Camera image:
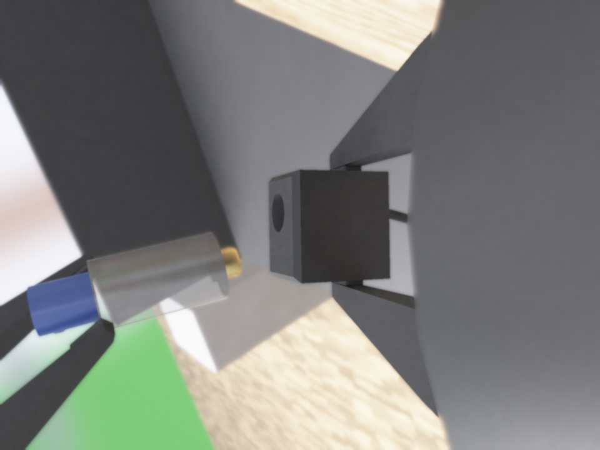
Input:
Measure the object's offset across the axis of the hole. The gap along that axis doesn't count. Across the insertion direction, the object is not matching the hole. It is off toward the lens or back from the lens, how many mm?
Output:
Back from the lens, 44 mm.

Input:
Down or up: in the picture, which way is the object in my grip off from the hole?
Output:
down

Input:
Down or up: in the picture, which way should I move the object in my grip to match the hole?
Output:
up

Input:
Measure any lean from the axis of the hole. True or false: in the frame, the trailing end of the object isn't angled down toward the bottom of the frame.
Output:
False

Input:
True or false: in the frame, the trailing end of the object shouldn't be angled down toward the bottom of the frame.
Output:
True
